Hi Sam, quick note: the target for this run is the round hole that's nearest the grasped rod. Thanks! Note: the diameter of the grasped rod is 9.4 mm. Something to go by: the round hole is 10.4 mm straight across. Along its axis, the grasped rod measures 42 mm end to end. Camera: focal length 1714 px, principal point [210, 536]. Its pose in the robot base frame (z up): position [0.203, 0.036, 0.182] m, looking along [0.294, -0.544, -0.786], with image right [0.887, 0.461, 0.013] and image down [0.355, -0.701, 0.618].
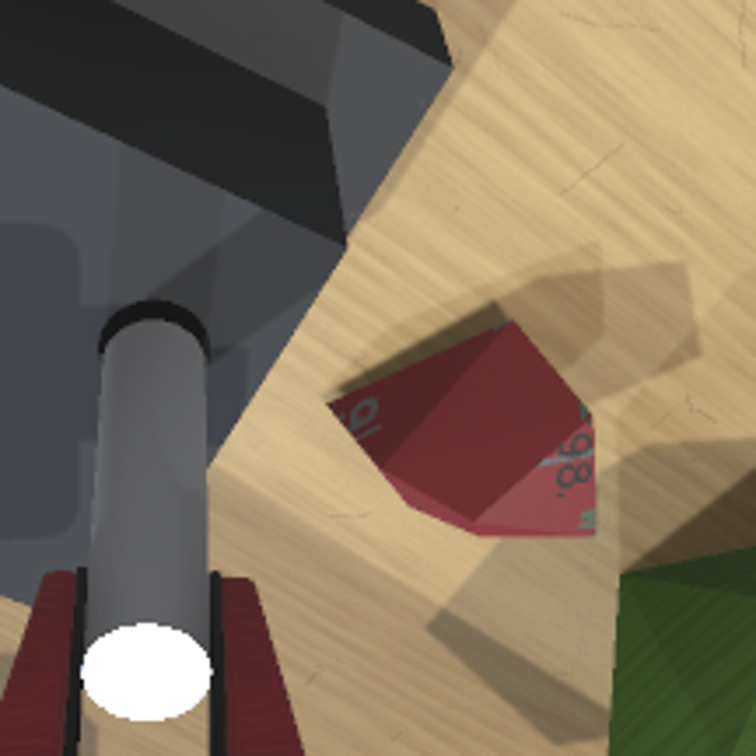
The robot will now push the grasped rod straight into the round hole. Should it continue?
Yes. It's lined up and straight, so slide it straight in.
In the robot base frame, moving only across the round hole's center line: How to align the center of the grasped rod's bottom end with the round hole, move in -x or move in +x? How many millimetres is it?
0 mm
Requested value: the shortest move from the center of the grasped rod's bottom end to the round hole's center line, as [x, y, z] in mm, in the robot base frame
[0.0, 0.0, 0.0]
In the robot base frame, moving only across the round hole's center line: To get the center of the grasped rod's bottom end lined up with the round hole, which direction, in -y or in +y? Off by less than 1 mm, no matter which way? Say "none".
none
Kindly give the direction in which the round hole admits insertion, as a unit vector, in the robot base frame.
[0.00, 0.00, -1.00]
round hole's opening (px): [154, 348]
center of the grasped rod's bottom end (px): [153, 364]
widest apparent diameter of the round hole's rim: 112 px
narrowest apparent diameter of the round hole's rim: 95 px
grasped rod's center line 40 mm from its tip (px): [147, 658]
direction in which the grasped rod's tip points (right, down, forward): [-0.01, -0.62, 0.79]
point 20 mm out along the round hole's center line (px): [151, 475]
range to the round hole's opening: 16.0 cm
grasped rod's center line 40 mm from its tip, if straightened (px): [147, 658]
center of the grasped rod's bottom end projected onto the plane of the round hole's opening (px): [154, 348]
